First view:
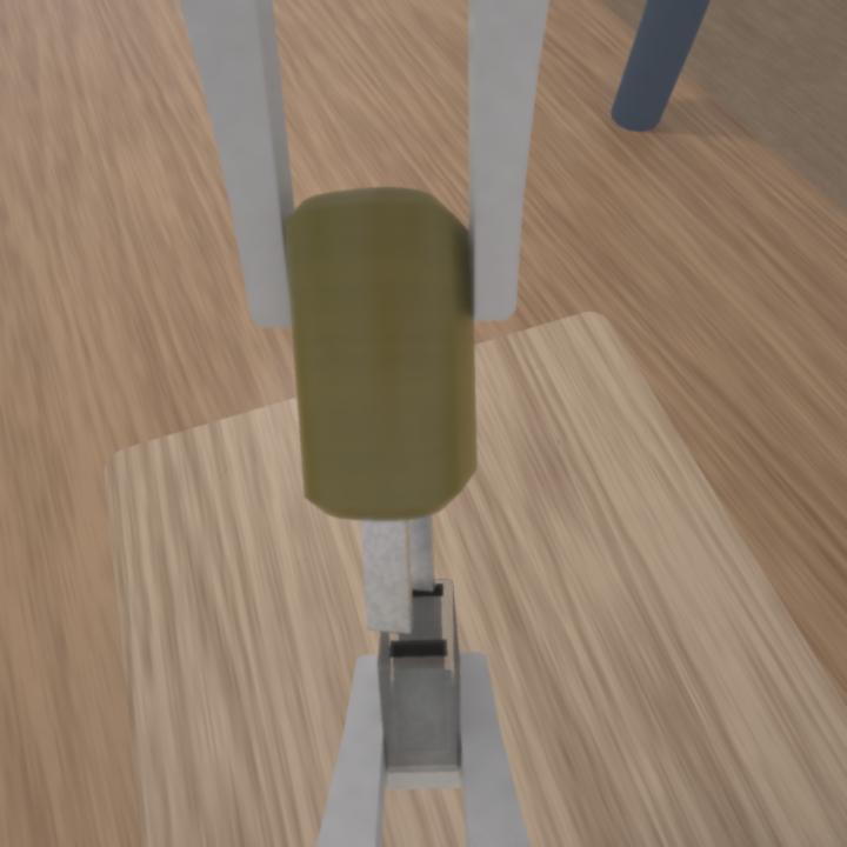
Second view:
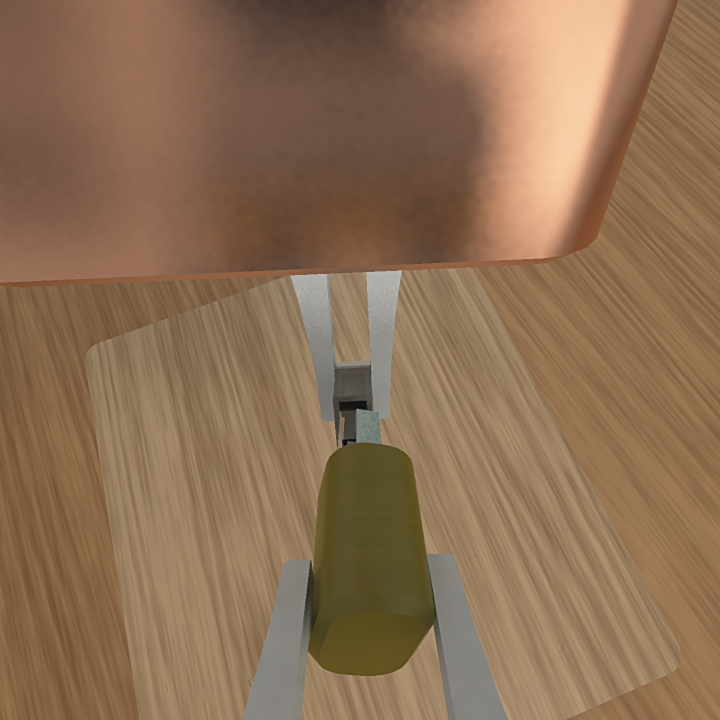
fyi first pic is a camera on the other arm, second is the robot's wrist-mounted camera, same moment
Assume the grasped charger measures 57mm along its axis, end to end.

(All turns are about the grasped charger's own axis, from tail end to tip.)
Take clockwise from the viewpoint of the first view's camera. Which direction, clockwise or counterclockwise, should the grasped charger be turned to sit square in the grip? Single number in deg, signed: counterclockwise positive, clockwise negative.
15
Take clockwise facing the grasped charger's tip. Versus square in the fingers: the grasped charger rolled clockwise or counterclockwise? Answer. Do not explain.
Counterclockwise
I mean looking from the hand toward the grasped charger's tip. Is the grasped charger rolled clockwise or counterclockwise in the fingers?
Clockwise
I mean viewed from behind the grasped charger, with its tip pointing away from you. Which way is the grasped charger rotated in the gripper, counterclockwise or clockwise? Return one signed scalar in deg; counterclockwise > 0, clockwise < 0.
-15
